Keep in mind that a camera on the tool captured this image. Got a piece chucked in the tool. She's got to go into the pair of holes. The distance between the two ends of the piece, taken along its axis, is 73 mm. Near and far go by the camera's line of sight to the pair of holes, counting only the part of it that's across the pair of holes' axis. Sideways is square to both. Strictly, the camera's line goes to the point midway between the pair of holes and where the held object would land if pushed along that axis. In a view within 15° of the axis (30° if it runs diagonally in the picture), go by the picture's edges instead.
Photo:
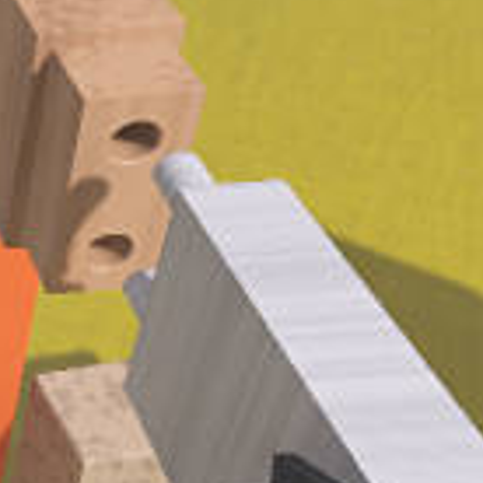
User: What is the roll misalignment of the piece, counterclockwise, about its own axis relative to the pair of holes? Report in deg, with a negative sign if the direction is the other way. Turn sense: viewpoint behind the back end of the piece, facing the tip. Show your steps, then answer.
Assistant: Across its tip, its midline runs from (135, 227) to (178, 224)
Matched to the pair of holes, that would run from (135, 227) to (178, 224)
So it's rolled about 0°
Answer: 0
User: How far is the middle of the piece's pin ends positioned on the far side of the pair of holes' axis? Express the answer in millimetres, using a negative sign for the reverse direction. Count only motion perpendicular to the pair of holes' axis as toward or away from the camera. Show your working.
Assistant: Tip at (157, 226), pair of holes at (121, 199)
Gap along the axis ≈ 8.2 mm
Pushed straight in, it lands at (130, 182)
Its miss has a component of 11.4 px toward the camera
Scale that way ≈ 5.78 px/mm
Offset = 11.4 / 5.78 = 2.0 mm
Answer: -2.0
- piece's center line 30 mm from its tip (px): (280, 431)
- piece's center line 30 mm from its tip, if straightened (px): (282, 429)
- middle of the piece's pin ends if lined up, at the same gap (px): (147, 243)
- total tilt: 0°
